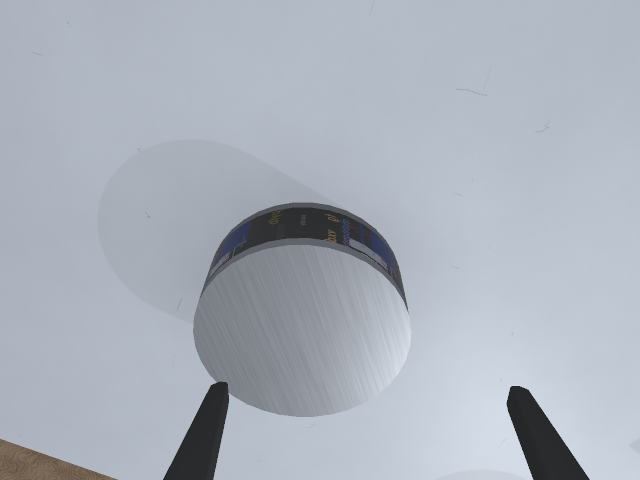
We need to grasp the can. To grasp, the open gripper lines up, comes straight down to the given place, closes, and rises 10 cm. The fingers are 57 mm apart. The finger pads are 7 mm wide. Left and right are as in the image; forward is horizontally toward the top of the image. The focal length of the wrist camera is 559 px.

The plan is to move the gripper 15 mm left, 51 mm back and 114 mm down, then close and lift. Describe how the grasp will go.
A finger hits the can on the way in.

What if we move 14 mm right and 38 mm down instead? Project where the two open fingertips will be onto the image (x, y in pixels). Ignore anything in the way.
(305, 287) and (522, 290)

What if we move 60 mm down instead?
(259, 245) and (451, 247)

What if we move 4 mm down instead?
(231, 376) and (502, 380)

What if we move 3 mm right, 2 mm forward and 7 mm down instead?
(246, 361) and (514, 365)
